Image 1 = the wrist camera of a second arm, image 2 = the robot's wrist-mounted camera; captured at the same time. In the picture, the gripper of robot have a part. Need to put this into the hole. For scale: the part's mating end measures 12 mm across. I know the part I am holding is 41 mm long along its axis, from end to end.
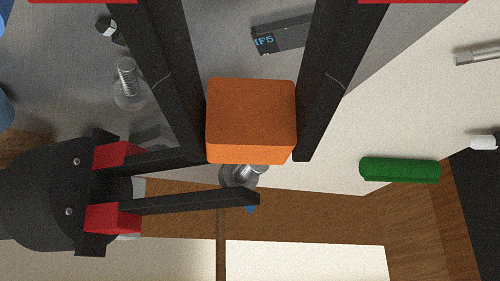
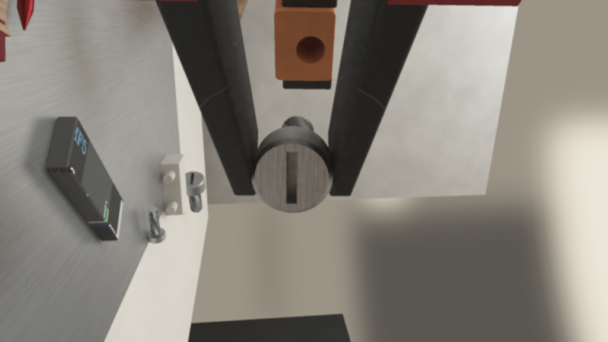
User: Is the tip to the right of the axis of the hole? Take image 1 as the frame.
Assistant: yes
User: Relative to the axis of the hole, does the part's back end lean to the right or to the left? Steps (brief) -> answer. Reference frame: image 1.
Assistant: Tip at [259, 162]
30 mm back along its center line: [241, 173]
If it were straight, that would be at [254, 176]
The difference has a component of 13.3 px to the left
At about 1.69 px/mm, that's 13.3 / 1.69 = 7.9 mm
Its back end leans asin(7.9 / 30) = 15° that way, so its tip points to the right
So: left
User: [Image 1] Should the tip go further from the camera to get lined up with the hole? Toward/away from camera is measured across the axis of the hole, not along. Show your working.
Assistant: Image 1: tip at [259, 162], hole at [249, 140]
Image 2: tip at [297, 131], hole at [310, 50]
Let g be the gap along the axis, d the offset away from image 1's camera, and s the offset to the right in image 1
s ≈ 7.4 mm
In image 1 it looks 9.6 mm out along the axis: 0.35 g - 0.94 d + 0.07 s = 9.6
In image 2 it looks 27.7 mm out along the axis: 0.41 g + 0.2 d + 0.89 s = 27.7
Solving: g = 47.6 mm, d = 8.1 mm
So: no
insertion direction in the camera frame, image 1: [0.08, -0.34, -0.94]
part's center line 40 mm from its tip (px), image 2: [291, 176]
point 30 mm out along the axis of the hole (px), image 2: [312, 83]
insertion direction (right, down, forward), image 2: [-0.01, -0.62, 0.78]
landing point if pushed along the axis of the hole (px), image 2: [297, 70]
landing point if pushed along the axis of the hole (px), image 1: [272, 128]
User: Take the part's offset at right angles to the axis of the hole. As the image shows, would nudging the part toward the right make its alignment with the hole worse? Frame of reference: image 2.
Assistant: No
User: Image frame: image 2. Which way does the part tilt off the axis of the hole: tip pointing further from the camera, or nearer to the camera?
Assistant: further
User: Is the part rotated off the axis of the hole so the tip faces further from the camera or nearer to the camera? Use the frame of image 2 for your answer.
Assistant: further
